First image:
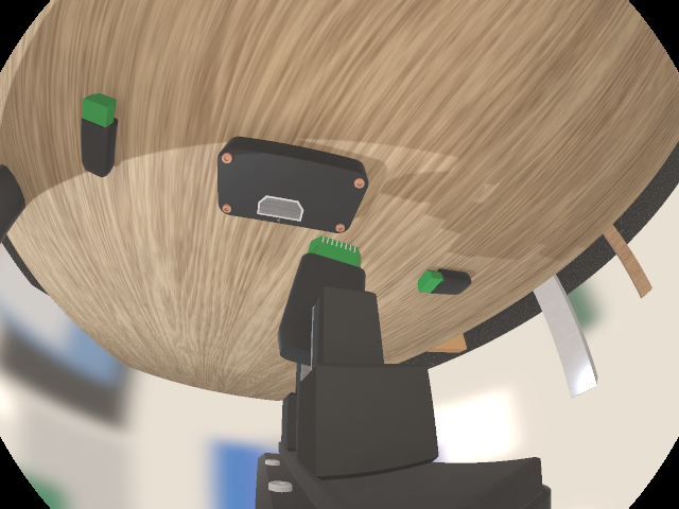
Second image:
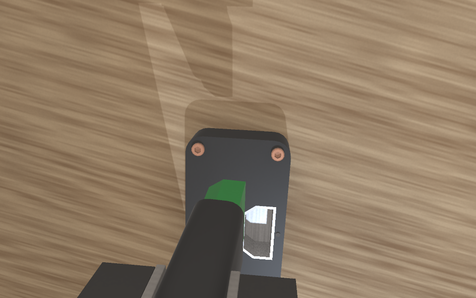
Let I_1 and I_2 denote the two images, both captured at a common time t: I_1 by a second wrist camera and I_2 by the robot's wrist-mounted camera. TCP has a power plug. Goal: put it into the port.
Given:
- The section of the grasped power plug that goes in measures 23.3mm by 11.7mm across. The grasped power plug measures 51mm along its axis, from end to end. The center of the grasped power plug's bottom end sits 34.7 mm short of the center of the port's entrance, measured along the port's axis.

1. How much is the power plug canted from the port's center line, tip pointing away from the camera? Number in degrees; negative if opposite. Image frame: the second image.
-11.4
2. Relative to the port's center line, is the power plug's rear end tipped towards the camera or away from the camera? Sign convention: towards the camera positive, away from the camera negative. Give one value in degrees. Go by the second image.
-11.4
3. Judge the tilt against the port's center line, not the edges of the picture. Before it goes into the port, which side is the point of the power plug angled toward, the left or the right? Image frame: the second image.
It's angled toward the right.
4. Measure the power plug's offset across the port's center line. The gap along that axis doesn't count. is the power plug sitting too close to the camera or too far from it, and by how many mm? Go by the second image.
too close to the camera, 26.6 mm
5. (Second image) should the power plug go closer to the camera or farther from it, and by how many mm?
farther from the camera, 26.6 mm
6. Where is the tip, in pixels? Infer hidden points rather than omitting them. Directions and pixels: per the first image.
[335, 250]
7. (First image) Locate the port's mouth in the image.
[280, 208]
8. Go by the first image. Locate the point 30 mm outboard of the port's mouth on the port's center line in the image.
[272, 248]
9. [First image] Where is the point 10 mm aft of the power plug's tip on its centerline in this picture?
[332, 266]
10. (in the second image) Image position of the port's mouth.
[257, 232]
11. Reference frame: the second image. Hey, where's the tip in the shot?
[227, 209]
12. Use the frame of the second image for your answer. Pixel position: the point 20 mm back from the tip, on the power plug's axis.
[213, 252]
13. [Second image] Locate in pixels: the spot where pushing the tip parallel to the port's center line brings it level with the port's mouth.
[236, 172]
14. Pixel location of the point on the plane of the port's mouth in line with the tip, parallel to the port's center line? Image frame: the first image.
[333, 202]
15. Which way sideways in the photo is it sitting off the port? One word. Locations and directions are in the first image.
right
